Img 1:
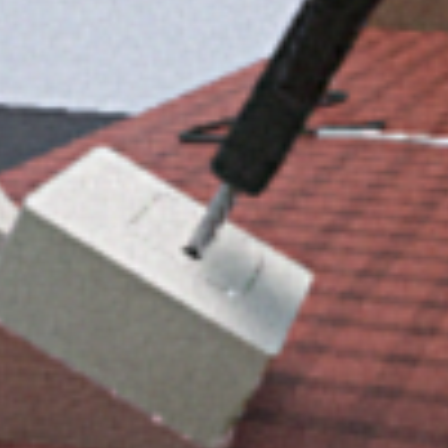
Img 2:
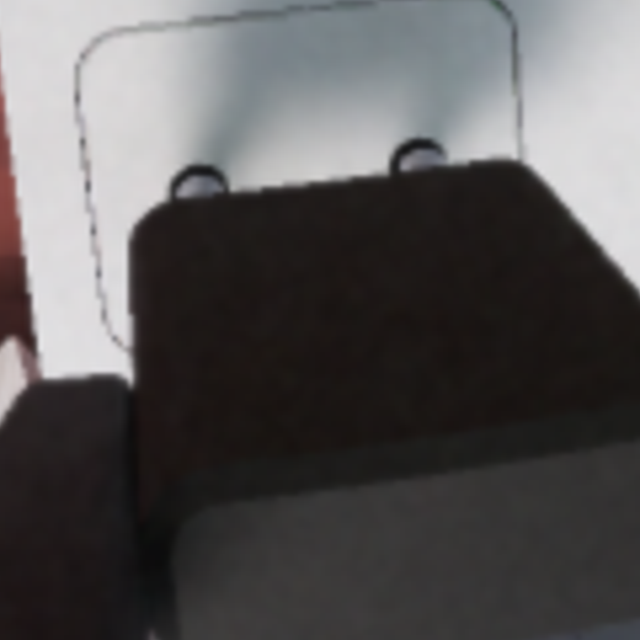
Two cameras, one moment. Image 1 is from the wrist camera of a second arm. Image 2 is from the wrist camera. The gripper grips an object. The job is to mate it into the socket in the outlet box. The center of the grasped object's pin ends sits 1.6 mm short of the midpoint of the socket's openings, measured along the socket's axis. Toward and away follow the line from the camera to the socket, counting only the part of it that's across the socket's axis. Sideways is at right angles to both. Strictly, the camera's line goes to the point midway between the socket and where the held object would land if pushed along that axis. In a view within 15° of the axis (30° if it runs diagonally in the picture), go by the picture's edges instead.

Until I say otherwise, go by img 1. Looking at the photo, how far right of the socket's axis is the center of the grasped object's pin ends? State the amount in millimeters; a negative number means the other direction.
0.1

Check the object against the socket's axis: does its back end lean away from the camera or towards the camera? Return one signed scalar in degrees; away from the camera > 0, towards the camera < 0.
0

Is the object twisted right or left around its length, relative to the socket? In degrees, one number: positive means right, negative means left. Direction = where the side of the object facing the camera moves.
0

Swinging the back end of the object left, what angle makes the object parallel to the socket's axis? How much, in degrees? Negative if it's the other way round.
0

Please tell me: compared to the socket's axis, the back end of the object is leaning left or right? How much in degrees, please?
0°
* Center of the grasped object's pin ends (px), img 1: [203, 237]
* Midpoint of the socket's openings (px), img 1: [200, 242]
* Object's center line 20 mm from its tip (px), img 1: [246, 165]
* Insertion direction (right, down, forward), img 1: [-0.49, 0.79, 0.38]
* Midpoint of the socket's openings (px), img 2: [309, 180]
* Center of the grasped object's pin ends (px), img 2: [312, 185]
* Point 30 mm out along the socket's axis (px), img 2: [363, 313]
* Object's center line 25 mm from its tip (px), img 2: [356, 294]
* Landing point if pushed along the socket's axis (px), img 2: [309, 179]
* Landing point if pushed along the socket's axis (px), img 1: [200, 243]
